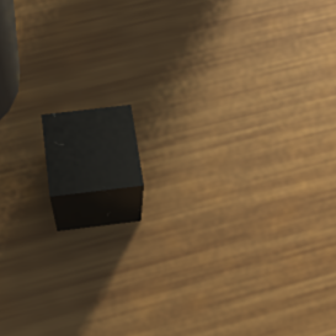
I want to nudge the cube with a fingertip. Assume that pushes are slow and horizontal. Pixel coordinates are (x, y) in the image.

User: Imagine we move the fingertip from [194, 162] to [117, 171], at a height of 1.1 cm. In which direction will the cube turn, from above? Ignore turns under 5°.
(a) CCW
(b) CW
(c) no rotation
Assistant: c
